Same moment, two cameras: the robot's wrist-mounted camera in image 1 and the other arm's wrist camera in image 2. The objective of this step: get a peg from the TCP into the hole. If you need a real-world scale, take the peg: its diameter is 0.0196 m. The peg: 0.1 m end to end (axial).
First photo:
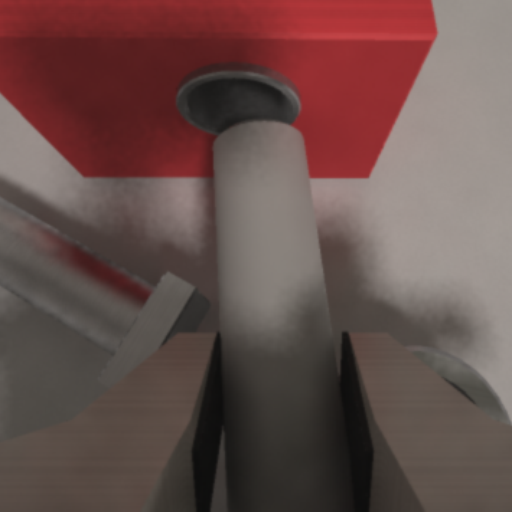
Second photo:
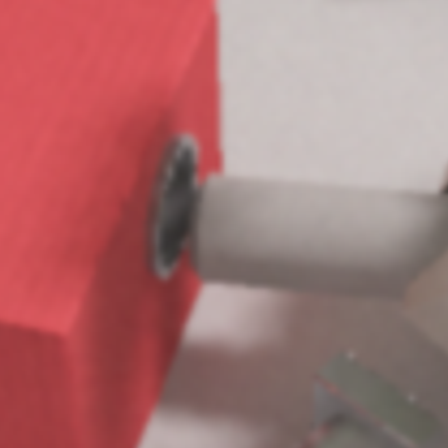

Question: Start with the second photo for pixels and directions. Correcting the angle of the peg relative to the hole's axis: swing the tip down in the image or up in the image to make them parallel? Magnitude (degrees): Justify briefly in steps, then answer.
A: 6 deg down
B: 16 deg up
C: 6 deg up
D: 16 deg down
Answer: Tip at [197, 227]
30 mm back along its center line: [363, 242]
If it were straight, that would be at [360, 260]
The difference has a component of 18.3 px up in the image
At about 5.72 px/mm, that's 18.3 / 5.72 = 3.2 mm
Its back end leans asin(3.2 / 30) = 6° that way, so its tip points down in the image
Final answer: C
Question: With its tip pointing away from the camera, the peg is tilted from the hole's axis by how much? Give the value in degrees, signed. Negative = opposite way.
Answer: -2
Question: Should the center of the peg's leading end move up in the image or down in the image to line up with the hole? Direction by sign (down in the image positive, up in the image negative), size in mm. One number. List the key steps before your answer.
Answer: Tip at [197, 227], hole at [178, 206]
Gap along the axis ≈ 2.0 mm
Pushed straight in, it lands at [186, 225]
Its miss has a component of 16.6 px down in the image
Scale that way ≈ 5.72 px/mm
Offset = 16.6 / 5.72 = 2.9 mm
Final answer: -2.9
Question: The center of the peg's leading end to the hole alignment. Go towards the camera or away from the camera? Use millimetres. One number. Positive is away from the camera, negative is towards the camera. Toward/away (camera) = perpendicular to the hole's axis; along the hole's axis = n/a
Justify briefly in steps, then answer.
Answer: The second photo: tip at [197, 227], hole at [178, 206]
The first photo: tip at [258, 138], hole at [238, 110]
Let g be the gap along the axis, d the offset away from the second photo's camera, and s the offset downward in the second photo
s ≈ 2.9 mm
In the second photo it looks 3.9 mm out along the axis: 0.97 g + 0.24 d = 3.9
In the first photo it looks 4.5 mm across the axis (right is positive): 0.75 d - 0.66 s = 4.5
Solving: g = 1.9 mm, d = 8.6 mm
Final answer: -8.6
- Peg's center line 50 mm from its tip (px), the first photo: [281, 394]
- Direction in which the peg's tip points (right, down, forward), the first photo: [-0.10, -0.89, 0.45]
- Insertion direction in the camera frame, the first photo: [0.00, -0.91, 0.41]
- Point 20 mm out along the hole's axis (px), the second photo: [289, 229]
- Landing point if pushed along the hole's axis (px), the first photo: [258, 130]
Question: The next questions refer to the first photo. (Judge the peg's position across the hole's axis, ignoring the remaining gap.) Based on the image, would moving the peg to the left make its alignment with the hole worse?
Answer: No
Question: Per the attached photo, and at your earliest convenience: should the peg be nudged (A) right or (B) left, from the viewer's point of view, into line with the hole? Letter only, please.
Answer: B
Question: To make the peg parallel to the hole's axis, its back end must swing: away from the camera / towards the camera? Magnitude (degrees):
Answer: Away, 3 deg
